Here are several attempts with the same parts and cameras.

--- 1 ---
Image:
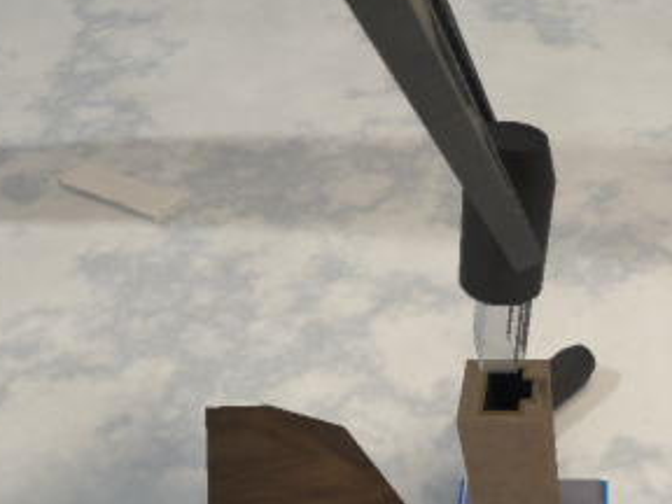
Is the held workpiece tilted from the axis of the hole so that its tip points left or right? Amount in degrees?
left, 11 degrees
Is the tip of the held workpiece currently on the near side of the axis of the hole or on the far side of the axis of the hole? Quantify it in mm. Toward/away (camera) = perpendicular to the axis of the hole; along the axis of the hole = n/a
near side, 2 mm
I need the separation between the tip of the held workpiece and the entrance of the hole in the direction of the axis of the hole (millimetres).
11 mm

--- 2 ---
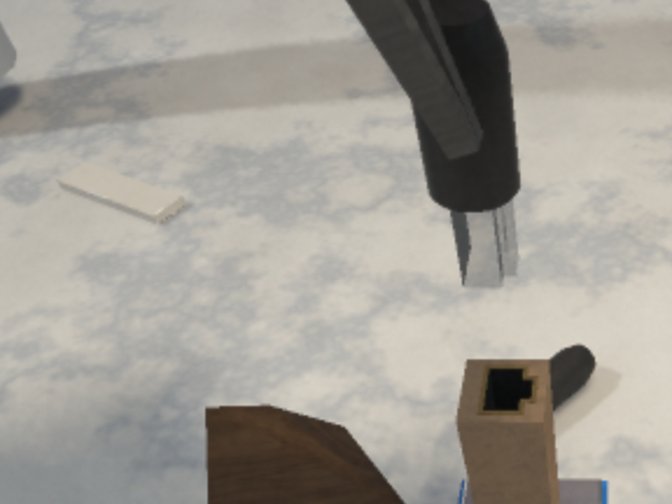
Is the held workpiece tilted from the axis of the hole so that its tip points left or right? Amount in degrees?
0 degrees
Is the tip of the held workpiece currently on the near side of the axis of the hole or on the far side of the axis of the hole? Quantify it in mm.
0 mm
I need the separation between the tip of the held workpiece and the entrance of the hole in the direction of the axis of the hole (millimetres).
29 mm

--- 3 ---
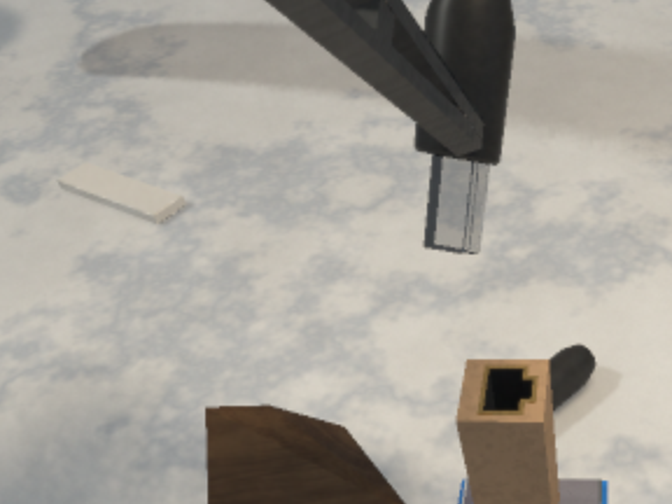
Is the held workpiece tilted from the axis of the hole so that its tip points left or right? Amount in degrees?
left, 16 degrees
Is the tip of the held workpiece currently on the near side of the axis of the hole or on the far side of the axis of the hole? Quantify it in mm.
far side, 7 mm
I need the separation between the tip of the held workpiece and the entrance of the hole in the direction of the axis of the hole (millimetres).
29 mm

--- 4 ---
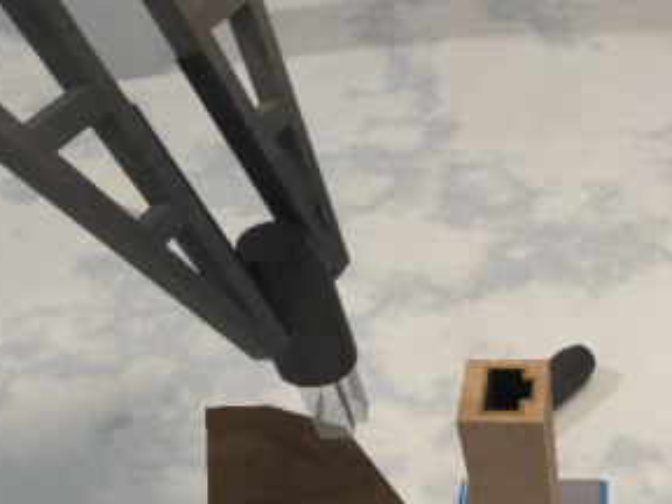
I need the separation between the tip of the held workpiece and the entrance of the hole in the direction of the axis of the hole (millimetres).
0 mm

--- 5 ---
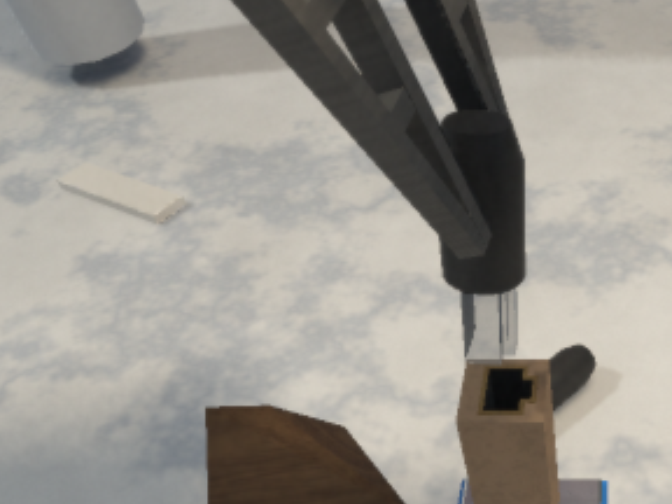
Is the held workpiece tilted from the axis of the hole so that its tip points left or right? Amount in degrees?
left, 5 degrees
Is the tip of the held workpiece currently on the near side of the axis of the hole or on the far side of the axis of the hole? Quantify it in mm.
0 mm
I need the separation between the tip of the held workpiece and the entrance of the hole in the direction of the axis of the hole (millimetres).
12 mm

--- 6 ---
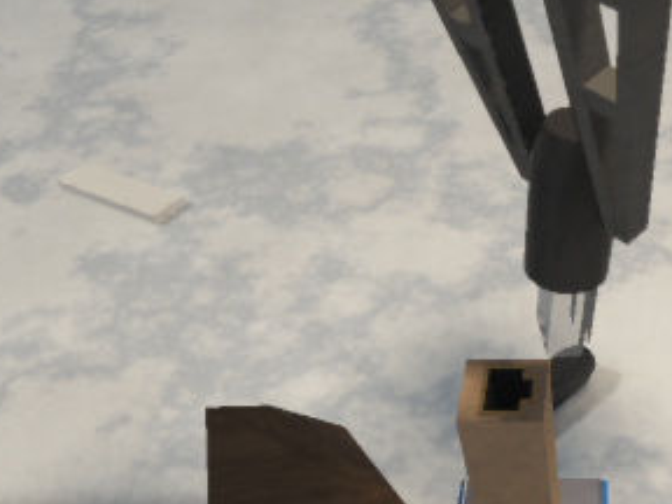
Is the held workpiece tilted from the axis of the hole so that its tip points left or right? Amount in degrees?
left, 7 degrees
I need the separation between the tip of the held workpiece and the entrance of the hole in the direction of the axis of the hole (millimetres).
13 mm
